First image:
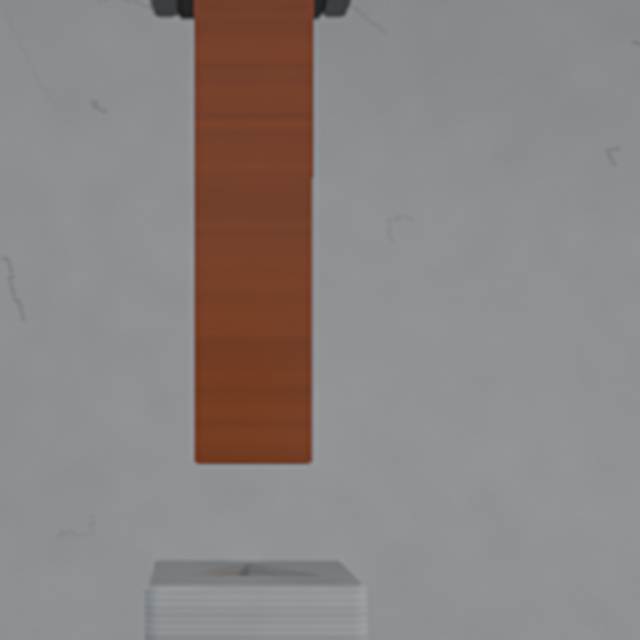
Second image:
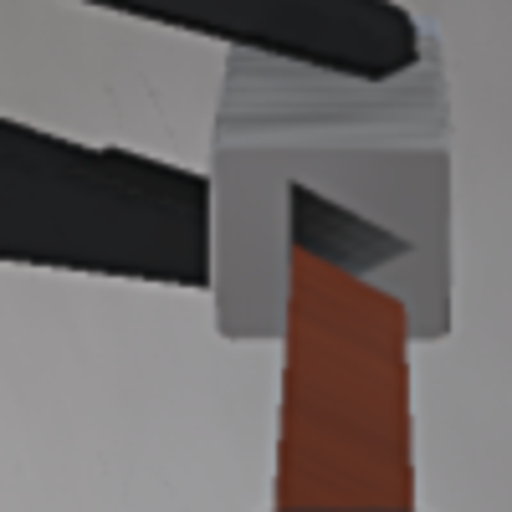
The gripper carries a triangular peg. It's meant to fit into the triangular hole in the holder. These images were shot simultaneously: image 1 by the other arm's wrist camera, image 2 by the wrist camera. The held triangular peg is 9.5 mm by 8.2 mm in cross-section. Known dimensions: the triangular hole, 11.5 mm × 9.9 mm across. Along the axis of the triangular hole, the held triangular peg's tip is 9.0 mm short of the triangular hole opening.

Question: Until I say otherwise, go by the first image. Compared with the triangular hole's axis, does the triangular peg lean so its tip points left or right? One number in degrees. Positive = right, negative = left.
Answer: 0
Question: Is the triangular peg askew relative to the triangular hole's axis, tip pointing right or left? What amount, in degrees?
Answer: 0°
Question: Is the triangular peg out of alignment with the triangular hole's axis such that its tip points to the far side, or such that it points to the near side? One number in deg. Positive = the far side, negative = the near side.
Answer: 0
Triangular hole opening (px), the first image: (251, 571)
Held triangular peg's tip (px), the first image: (251, 463)
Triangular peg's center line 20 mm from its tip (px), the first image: (252, 219)
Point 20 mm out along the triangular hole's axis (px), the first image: (252, 329)
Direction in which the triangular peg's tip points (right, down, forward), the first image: [0.00, 1.00, 0.04]
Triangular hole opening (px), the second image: (331, 246)
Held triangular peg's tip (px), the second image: (329, 301)
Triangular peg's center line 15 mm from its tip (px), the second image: (326, 410)
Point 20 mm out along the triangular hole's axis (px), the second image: (327, 379)
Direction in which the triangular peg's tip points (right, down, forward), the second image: [0.02, -0.39, 0.92]
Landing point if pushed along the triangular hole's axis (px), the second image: (331, 246)
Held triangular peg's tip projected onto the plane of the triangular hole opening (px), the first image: (251, 571)
